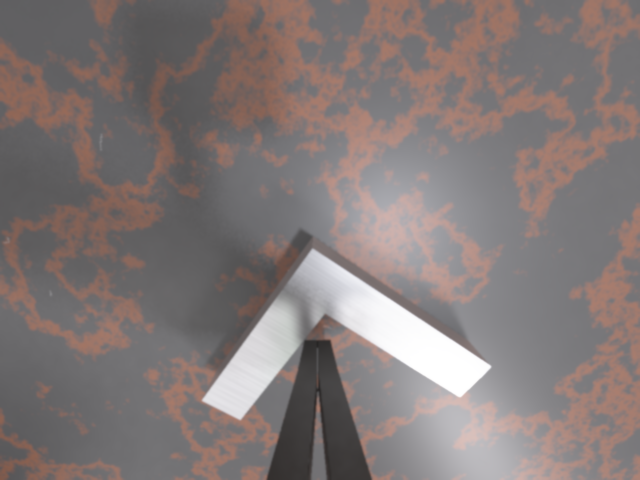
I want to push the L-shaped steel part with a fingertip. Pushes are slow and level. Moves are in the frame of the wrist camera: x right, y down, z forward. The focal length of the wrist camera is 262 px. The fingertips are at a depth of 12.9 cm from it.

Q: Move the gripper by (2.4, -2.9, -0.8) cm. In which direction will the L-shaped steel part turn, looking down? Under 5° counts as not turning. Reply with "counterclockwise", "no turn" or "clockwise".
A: no turn
